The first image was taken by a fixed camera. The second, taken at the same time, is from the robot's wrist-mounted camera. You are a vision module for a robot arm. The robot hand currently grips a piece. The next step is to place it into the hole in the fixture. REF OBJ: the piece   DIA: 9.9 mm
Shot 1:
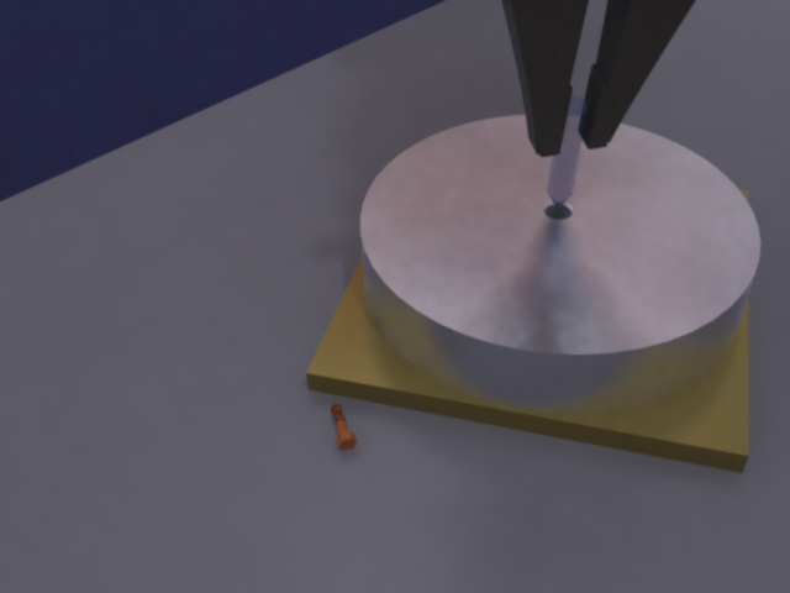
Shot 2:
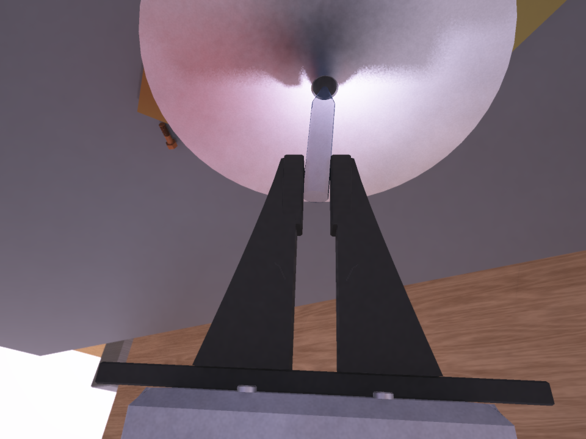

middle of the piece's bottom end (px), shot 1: [557, 204]
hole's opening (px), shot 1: [558, 210]
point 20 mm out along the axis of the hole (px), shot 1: [562, 168]
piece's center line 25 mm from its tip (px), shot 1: [564, 161]
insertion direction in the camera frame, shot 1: [0.03, 0.75, 0.66]
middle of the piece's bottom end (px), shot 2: [324, 88]
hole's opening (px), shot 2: [324, 88]
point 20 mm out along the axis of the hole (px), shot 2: [324, 116]
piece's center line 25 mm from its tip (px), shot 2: [320, 135]
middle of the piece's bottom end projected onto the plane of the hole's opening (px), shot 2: [324, 85]
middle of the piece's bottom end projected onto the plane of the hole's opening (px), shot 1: [557, 208]
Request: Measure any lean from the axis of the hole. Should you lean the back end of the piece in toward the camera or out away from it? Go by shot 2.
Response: toward
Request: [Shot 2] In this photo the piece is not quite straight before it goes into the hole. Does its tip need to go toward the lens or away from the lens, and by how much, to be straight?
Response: Away from the lens, 12.8°
